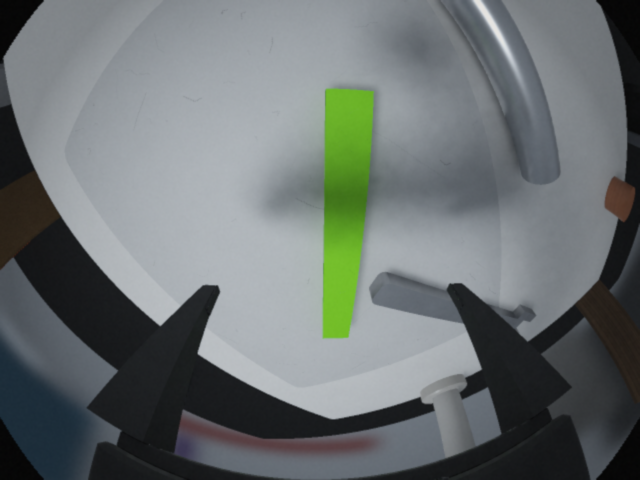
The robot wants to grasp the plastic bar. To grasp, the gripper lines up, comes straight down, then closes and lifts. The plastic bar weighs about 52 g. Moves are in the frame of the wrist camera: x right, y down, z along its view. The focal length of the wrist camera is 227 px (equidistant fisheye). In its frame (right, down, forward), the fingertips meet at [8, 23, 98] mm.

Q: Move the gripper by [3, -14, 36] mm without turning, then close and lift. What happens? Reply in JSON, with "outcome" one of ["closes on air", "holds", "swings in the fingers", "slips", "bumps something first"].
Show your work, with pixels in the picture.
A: Open fingertips: [248, 253] and [423, 253]
Their height above the table: 18 mm
Way in: clear.
Between the pads: nothing. They close 4 mm short of it.
Answer: {"outcome": "closes on air"}
